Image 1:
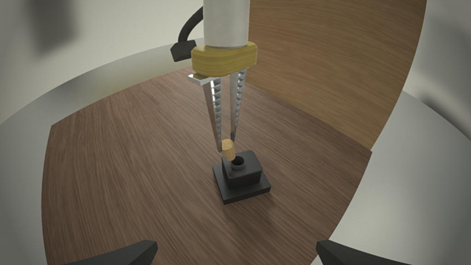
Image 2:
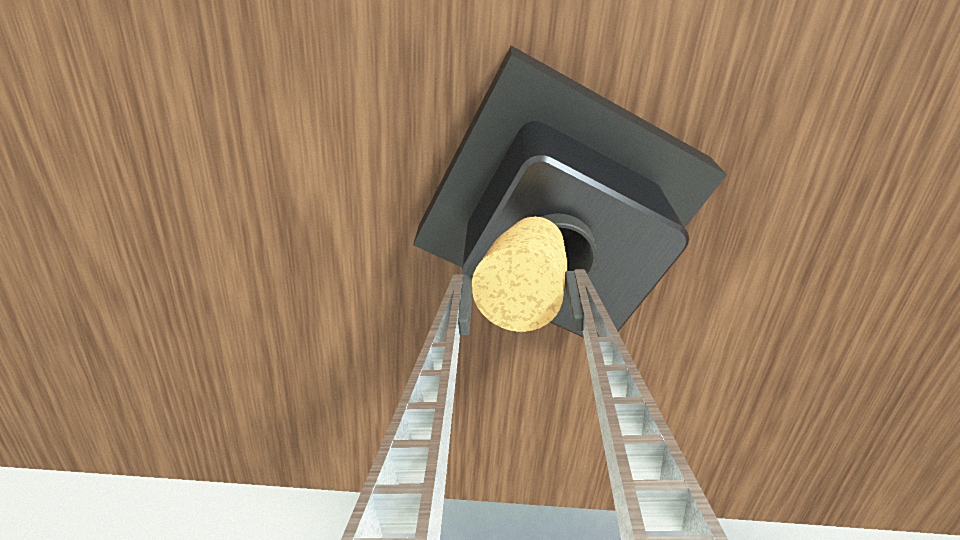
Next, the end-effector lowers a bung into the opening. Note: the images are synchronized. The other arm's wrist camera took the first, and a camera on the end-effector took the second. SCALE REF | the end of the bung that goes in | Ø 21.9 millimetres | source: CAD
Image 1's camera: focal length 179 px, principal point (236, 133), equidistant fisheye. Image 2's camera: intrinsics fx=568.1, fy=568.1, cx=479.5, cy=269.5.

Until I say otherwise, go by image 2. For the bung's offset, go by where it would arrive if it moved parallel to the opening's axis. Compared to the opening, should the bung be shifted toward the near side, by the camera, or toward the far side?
Toward the far side, 11.2 mm.

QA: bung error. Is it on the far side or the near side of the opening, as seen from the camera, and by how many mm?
Near side, 11.2 mm

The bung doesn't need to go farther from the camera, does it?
Yes, it does.

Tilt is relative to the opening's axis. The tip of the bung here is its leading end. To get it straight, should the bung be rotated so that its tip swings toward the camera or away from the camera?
Toward the camera

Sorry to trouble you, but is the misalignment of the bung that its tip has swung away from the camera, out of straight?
Yes

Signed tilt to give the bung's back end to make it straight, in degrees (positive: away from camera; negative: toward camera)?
+8°

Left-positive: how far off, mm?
5.9 mm

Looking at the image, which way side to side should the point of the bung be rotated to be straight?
Left
